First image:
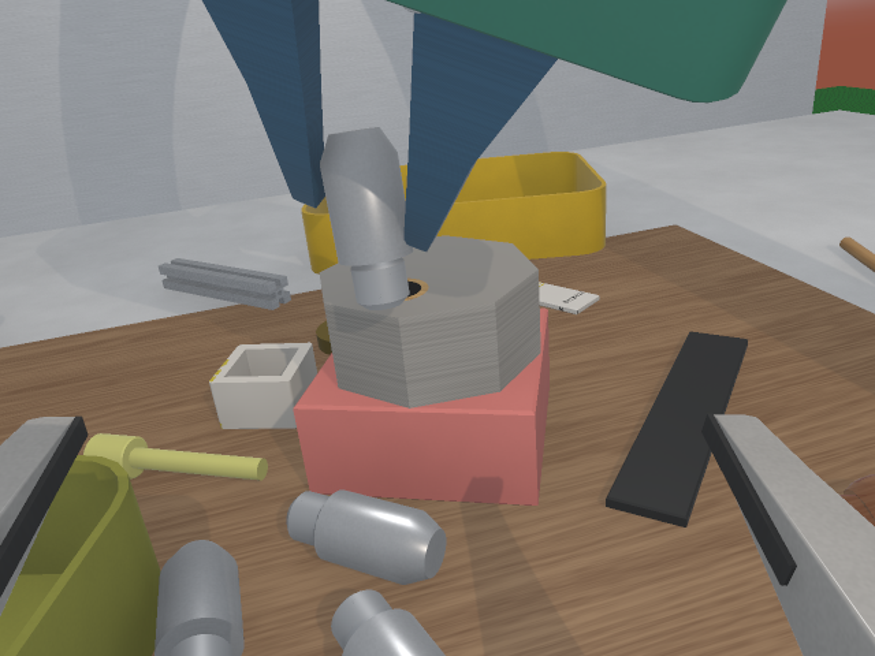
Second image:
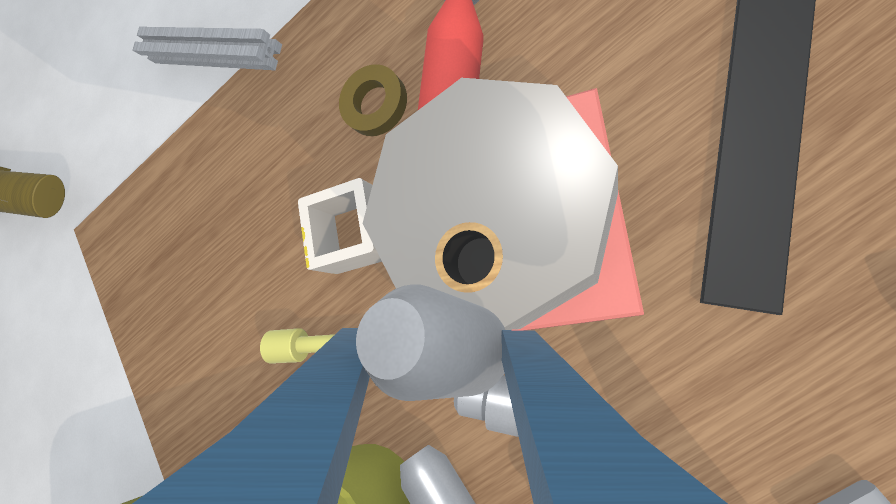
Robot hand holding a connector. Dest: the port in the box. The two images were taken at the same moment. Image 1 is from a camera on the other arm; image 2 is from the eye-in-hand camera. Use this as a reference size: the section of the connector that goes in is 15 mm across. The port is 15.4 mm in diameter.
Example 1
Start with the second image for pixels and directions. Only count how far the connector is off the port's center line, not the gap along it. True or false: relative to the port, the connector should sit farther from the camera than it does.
True
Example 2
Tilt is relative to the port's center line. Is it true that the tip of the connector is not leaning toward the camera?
No
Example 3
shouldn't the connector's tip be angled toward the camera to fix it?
no
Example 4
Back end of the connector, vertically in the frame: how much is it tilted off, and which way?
5°, up
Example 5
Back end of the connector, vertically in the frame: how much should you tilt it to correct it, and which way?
5°, down
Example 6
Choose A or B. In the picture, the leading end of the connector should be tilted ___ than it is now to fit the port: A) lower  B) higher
B
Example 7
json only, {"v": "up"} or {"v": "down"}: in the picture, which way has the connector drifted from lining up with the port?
{"v": "down"}
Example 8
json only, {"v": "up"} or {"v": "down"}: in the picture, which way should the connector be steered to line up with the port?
{"v": "up"}
